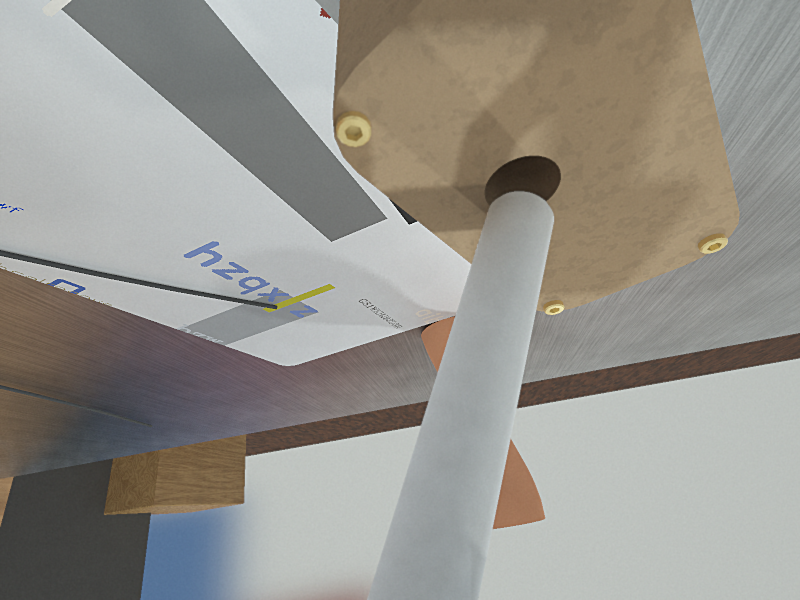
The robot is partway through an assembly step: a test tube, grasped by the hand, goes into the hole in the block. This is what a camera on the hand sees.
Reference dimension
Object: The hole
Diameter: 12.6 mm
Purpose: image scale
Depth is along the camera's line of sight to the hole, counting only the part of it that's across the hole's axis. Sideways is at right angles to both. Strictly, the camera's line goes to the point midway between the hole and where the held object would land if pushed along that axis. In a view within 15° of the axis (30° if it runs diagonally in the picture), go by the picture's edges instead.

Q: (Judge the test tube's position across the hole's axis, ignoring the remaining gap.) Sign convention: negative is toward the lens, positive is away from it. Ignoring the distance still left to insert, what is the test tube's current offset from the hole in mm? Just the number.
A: 4.0

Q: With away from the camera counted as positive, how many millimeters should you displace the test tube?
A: -4.0 mm

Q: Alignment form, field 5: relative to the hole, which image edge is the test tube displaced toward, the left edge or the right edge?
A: Left edge

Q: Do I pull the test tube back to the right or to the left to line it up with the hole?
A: right

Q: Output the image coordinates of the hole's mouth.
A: (522,186)

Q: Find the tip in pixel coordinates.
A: (521,213)

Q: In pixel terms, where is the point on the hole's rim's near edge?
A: (514,159)

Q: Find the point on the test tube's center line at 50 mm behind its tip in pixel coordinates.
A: (442,520)

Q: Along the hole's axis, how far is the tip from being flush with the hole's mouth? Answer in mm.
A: 2.0 mm

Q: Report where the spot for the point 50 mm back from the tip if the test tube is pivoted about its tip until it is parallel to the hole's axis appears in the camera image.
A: (619,547)

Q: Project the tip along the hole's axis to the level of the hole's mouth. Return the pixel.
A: (518,205)

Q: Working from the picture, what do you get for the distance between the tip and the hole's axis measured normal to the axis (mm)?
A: 4.3 mm

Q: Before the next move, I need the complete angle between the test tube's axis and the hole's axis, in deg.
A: 22°
